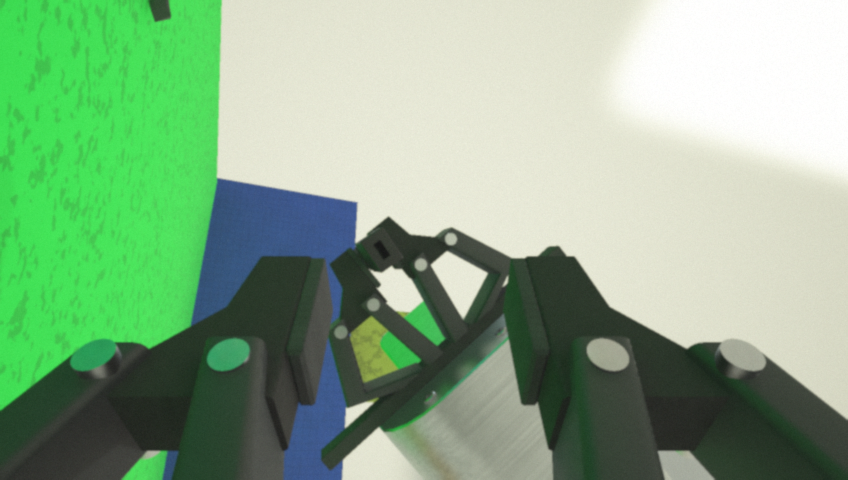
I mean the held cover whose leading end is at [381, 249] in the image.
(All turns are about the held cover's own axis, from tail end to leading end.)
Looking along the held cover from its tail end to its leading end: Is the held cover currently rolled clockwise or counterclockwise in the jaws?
Counterclockwise

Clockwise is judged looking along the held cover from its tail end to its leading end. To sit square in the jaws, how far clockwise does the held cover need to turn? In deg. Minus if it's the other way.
5

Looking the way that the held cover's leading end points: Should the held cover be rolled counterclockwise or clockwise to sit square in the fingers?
Clockwise

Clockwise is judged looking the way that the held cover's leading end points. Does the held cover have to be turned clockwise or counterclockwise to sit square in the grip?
Clockwise
